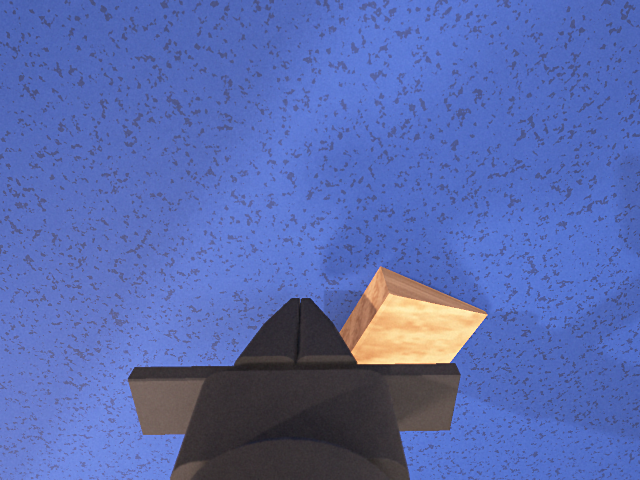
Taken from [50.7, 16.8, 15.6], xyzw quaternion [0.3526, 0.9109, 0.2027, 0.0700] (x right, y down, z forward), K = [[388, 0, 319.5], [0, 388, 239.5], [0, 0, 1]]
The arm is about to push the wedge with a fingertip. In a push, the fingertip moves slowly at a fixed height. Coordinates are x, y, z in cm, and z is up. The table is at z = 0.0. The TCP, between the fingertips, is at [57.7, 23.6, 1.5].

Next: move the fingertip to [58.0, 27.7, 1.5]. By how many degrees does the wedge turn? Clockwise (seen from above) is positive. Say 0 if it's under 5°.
-27
